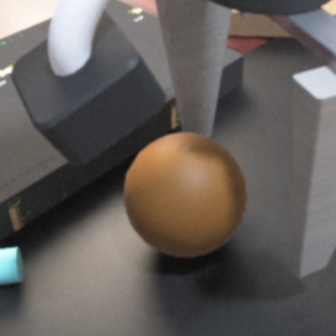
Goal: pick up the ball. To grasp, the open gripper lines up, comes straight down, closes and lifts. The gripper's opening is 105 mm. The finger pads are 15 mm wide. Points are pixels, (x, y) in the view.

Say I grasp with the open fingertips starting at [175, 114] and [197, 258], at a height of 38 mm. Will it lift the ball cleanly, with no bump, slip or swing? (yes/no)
yes
